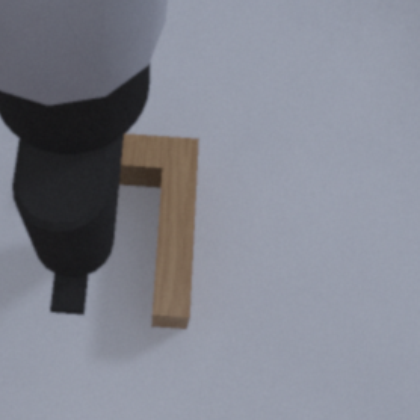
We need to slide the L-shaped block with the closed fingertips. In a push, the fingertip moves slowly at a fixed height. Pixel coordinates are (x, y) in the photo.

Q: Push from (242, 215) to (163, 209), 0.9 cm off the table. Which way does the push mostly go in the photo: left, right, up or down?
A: left

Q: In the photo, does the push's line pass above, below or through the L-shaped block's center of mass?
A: Through it

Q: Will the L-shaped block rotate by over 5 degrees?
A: No.
